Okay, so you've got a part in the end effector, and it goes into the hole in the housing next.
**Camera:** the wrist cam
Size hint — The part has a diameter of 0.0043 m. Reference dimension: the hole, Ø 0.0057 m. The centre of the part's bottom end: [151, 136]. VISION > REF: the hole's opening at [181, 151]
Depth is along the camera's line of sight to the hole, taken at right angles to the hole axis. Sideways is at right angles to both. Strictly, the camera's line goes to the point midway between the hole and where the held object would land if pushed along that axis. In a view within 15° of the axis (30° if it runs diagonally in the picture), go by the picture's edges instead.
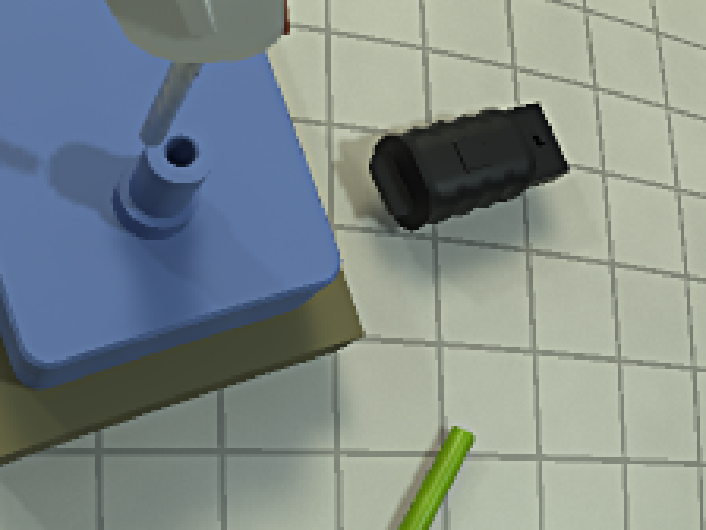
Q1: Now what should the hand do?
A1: Move the part 5.8 mm to the right and 2.3 mm away from the viewer. Then push it straight in.
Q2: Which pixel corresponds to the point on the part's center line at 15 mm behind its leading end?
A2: [170, 97]
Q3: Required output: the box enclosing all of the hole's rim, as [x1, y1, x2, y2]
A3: [165, 136, 197, 166]
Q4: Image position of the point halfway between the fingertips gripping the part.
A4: [215, 14]
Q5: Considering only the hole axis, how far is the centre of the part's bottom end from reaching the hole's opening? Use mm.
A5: 4.9 mm
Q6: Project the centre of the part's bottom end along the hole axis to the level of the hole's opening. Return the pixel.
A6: [145, 147]
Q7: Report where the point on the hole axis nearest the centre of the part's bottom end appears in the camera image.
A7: [187, 140]
